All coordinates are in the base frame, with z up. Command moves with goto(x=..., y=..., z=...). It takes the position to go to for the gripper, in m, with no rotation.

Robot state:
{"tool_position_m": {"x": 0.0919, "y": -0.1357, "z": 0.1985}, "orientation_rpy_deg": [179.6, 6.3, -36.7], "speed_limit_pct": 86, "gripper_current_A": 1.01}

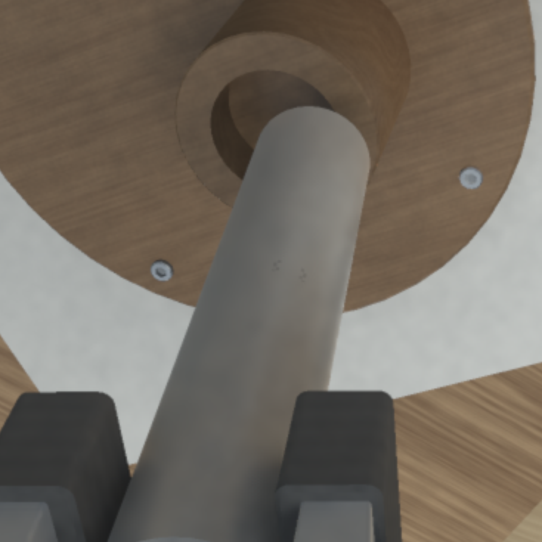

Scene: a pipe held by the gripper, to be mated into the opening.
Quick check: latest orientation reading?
[179.6, 6.3, -36.7]
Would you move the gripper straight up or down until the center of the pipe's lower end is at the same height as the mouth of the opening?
goto(x=0.0919, y=-0.1357, z=0.1848)
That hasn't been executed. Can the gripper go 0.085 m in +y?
goto(x=0.0919, y=-0.0507, z=0.1985)
